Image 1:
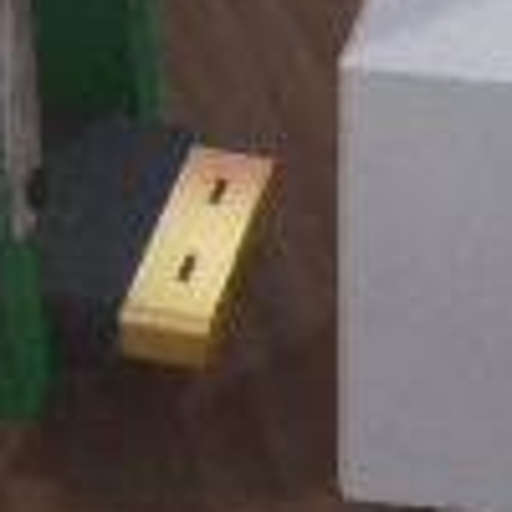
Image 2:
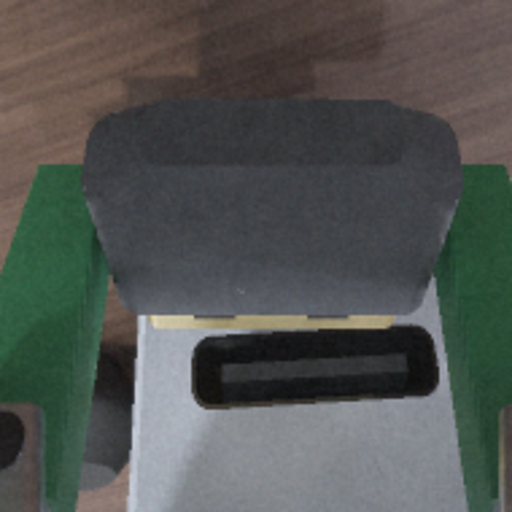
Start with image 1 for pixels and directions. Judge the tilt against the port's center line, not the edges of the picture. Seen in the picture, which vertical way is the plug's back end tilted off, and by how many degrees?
Up, 4.4°
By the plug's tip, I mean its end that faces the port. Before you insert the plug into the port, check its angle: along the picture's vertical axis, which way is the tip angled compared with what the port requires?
Down
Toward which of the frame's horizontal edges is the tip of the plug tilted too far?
Toward the bottom edge
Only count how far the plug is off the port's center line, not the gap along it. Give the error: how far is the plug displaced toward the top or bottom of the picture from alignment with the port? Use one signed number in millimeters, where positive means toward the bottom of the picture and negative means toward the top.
+6 mm
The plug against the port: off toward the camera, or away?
toward the camera
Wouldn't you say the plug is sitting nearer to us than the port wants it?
Yes
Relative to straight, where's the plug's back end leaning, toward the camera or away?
It's leaning toward the camera.
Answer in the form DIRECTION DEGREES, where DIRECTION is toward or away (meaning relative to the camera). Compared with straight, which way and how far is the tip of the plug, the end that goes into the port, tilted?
away 3.4
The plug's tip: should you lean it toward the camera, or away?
toward
